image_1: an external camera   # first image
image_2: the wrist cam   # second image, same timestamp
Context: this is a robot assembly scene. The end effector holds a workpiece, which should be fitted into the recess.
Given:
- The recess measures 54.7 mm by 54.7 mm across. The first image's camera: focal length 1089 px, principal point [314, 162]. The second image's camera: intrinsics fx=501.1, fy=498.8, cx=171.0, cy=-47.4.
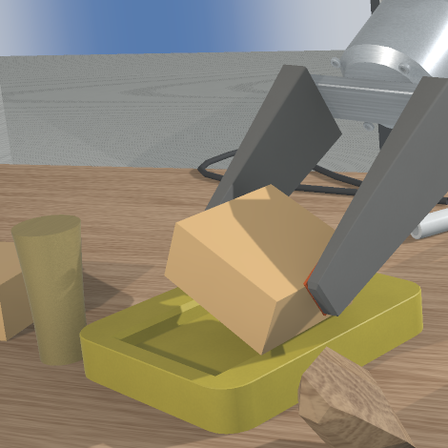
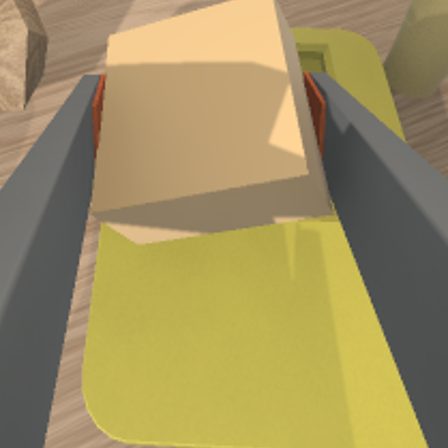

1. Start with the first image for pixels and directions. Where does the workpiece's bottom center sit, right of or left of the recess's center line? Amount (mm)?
15.6 mm right
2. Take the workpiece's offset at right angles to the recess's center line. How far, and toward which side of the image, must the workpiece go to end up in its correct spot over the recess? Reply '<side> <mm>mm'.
left 15.6mm
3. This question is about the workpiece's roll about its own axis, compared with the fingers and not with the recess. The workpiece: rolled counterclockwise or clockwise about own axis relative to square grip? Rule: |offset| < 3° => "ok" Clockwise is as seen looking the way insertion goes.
ok
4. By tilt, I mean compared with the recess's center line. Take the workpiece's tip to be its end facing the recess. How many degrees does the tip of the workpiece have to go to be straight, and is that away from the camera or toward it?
19°, toward the camera
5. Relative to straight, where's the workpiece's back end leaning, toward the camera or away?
It's leaning toward the camera.
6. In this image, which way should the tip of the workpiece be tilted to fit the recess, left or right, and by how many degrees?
Right, 16 degrees
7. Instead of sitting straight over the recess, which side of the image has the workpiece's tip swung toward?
Left
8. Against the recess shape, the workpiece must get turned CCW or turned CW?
CW
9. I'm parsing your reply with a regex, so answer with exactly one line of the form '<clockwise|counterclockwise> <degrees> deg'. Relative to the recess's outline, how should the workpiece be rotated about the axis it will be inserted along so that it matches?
clockwise 3 deg
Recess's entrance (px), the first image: [220, 326]
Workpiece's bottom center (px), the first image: [259, 290]
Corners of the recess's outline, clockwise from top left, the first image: [117, 335], [225, 288], [324, 317], [215, 372]
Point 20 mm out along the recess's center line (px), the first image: [215, 276]
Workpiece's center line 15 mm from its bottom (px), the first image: [268, 258]
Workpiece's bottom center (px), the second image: [222, 133]
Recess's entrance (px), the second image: [251, 118]
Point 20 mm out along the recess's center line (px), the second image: [259, 84]
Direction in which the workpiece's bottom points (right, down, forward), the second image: [0.41, 0.66, 0.63]
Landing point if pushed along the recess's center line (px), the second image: [219, 153]
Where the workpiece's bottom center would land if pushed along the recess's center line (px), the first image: [262, 322]
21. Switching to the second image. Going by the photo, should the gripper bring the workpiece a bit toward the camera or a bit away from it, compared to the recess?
A bit away from the camera, 13.7 mm.
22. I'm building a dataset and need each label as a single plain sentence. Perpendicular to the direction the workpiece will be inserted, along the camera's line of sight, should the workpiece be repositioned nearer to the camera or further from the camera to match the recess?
It should be repositioned further from the camera.
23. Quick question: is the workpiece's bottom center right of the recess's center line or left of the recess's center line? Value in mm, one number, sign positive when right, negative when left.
-7.4
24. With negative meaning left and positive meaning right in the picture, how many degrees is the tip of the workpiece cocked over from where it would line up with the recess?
24°
